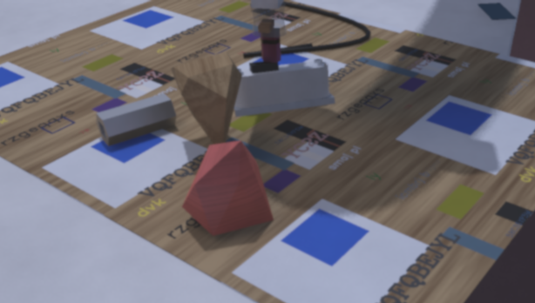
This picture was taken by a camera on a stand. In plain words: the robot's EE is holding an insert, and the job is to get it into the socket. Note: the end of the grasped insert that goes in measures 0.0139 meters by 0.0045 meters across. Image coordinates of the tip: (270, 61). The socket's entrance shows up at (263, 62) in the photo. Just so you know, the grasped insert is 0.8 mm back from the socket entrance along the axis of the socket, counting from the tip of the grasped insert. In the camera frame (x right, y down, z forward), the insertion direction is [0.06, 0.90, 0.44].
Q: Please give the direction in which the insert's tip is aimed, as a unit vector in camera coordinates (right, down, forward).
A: [0.02, 0.80, 0.59]
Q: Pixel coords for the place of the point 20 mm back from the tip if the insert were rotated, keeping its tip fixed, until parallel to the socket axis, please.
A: (268, 32)
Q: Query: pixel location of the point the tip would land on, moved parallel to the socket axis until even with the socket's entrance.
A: (271, 62)
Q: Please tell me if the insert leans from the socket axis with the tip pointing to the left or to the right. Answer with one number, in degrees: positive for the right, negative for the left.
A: -1
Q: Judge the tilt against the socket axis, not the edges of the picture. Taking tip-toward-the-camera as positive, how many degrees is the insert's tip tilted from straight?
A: -10 degrees
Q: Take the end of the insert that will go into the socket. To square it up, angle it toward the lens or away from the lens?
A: Toward the lens
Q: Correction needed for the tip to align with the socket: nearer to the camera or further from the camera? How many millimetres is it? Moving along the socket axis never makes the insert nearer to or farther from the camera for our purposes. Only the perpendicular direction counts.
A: Can't tell exactly from this view: somewhere between 11.0 mm nearer and 2.0 mm further. A closer look or another angle would help.
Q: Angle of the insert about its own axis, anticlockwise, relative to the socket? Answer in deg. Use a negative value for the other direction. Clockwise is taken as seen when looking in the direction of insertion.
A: -25
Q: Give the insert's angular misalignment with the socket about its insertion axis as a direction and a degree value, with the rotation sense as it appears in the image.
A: clockwise 25 deg
